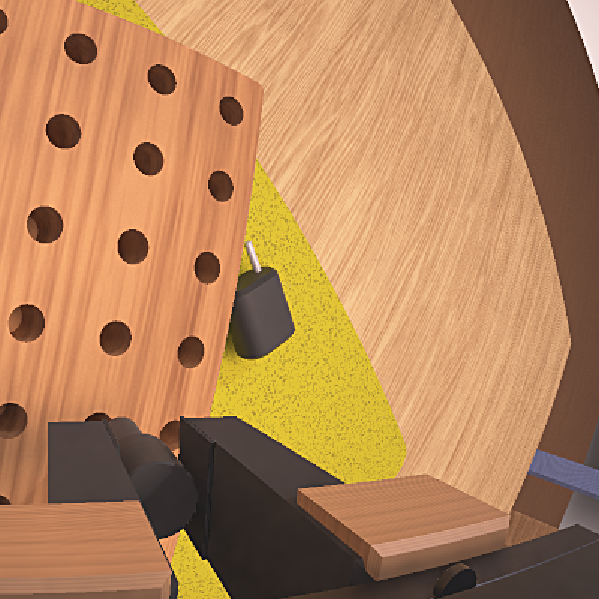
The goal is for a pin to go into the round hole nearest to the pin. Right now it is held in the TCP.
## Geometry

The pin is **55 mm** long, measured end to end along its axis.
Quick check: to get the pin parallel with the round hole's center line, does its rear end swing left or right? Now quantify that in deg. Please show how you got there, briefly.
Tip at (120, 433)
50 mm back along its center line: (153, 493)
If it were straight, that would be at (225, 499)
The difference has a component of 67.7 px left
At about 4.1 px/mm, that's 67.7 / 4.1 = 16.5 mm
Its rear end leans asin(16.5 / 50) = 19° that way, so its tip points right
=> Right, 19°

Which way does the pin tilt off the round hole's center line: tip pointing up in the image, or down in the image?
Down

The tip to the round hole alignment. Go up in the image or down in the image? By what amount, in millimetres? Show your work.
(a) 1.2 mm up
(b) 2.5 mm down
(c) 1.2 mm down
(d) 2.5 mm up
Tip at (120, 433), round hole at (97, 429)
Gap along the axis ≈ 13.6 mm
Pushed straight in, it lands at (100, 421)
Its miss has a component of 7.7 px up in the image
Scale that way ≈ 3.05 px/mm
Offset = 7.7 / 3.05 = 2.5 mm
=> b

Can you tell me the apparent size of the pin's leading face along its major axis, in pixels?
26 px

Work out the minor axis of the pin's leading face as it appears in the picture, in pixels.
25 px

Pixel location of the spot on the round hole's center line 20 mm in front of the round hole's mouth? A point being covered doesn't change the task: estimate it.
(127, 449)

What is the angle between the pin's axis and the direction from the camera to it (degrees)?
16°

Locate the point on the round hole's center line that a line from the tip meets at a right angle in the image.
(117, 442)
